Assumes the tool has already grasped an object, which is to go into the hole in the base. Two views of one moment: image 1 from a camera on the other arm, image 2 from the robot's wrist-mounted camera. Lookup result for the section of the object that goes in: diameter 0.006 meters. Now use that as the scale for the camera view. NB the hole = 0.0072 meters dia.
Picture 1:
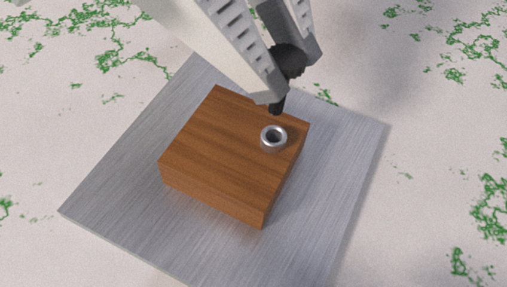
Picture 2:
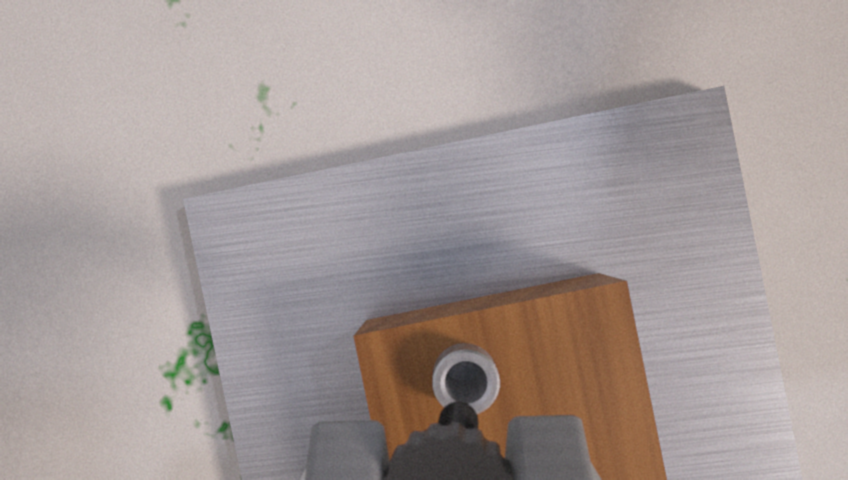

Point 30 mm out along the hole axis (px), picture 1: x=282, y=86
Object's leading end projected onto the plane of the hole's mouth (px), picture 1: x=272, y=129
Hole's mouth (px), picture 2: x=466, y=383
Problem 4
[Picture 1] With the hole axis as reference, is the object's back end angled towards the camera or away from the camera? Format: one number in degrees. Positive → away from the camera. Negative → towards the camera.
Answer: 3.7
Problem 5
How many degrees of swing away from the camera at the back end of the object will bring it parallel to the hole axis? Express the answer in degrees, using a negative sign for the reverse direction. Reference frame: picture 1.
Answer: -3.7
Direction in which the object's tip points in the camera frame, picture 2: [0.10, -0.02, 1.00]
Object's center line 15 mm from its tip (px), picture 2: x=453, y=458
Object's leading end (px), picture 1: x=275, y=110
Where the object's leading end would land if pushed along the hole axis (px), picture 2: x=456, y=396
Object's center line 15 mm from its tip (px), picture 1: x=281, y=83
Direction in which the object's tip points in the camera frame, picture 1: [-0.10, 0.60, 0.79]
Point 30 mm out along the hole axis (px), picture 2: x=477, y=447
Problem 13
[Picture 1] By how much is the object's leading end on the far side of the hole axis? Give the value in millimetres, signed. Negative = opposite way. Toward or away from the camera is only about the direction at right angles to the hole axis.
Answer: 2.5
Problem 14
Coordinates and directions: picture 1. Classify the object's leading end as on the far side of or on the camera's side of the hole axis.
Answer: Far side
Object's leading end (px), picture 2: x=458, y=420
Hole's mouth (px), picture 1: x=274, y=135
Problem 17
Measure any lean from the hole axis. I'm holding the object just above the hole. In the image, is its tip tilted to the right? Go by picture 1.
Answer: No
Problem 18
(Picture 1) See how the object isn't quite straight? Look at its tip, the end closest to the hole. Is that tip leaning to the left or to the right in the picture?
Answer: Left
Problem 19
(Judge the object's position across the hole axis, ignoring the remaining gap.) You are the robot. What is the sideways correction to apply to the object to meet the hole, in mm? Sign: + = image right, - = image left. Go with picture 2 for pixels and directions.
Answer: +1.7 mm
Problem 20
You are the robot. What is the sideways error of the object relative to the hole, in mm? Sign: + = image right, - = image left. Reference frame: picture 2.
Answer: -1.7 mm
